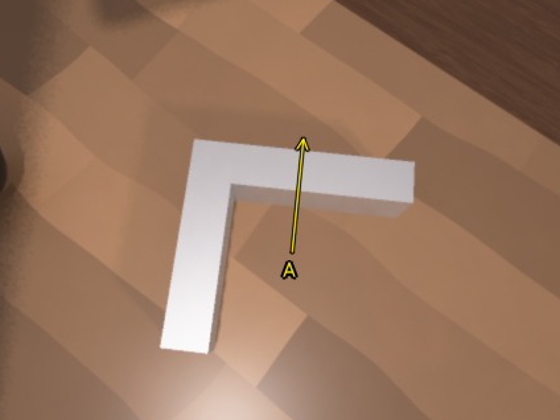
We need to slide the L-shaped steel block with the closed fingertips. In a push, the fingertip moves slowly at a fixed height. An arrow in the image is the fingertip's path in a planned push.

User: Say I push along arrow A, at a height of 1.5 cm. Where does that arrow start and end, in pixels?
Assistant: From (292, 252) to (303, 139)

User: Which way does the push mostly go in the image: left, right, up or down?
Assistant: up

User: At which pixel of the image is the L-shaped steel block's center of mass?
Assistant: (258, 215)

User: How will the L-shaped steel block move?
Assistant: It slides, and turns counterclockwise by about 25° (seen from above).
